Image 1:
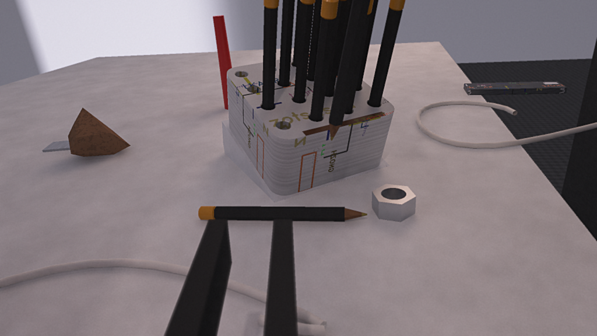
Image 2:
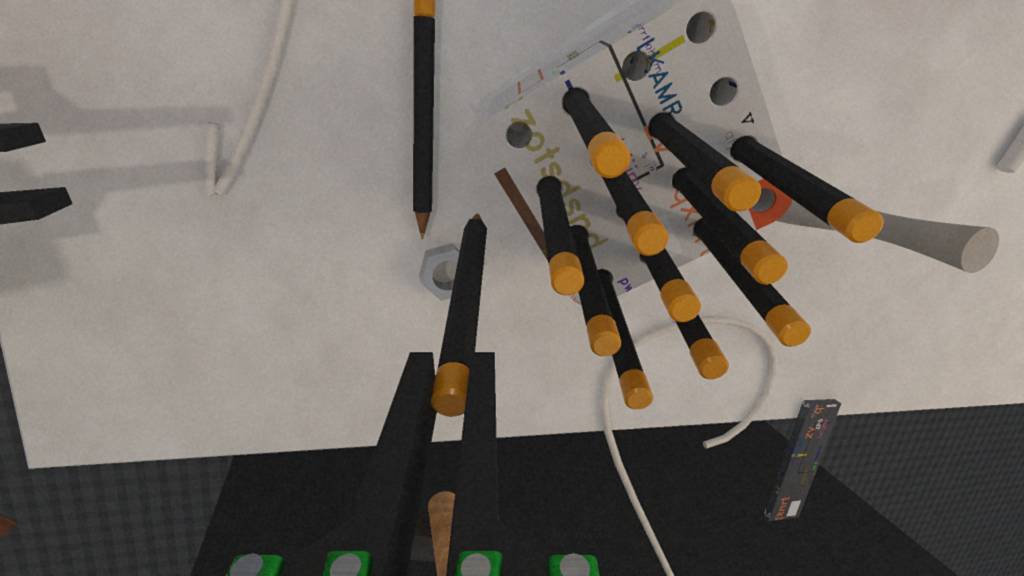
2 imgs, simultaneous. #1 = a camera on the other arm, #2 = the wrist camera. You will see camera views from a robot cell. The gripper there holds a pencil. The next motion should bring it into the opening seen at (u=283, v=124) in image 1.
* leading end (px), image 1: (331, 140)
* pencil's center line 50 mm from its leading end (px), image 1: (345, 72)
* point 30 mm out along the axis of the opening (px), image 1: (286, 87)
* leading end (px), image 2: (477, 213)
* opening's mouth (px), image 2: (519, 135)
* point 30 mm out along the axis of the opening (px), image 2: (520, 155)
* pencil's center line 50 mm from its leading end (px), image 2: (469, 270)
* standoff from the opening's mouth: 3.7 mm
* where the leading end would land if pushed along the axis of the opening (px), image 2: (478, 210)
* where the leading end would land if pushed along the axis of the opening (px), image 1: (330, 144)
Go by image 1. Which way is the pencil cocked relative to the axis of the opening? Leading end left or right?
left
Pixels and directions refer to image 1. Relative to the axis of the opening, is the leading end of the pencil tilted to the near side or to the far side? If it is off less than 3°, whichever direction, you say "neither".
neither
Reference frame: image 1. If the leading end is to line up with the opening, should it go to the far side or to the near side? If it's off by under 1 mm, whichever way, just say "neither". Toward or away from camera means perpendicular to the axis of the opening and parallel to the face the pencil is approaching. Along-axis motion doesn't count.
far side
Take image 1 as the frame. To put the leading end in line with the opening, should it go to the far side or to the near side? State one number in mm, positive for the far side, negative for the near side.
17.0
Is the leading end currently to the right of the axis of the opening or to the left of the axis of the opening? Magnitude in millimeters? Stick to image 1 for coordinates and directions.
right, 33.8 mm
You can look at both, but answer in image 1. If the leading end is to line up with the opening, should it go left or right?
left
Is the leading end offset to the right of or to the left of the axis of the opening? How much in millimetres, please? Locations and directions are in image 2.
left, 15.1 mm
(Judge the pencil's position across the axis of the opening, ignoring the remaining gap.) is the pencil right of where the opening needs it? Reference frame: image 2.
no
